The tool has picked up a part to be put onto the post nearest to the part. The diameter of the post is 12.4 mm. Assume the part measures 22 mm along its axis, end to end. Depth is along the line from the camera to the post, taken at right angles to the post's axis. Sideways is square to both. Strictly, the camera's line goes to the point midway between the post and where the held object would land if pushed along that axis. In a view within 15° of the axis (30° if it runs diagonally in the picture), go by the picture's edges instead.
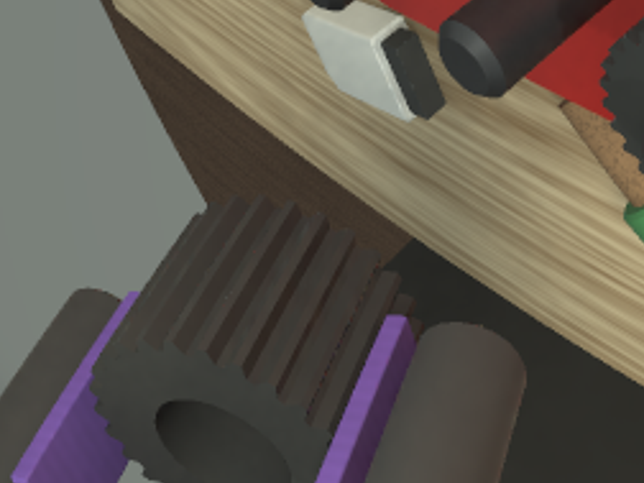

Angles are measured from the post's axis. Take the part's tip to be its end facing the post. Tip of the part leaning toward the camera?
No

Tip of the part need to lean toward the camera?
Yes

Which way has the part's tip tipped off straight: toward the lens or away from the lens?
Away from the lens, by 31°.

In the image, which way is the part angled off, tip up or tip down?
Tip up

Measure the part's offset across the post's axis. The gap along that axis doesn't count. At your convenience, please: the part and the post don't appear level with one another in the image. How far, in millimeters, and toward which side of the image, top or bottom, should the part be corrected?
Toward the top, 7.9 mm
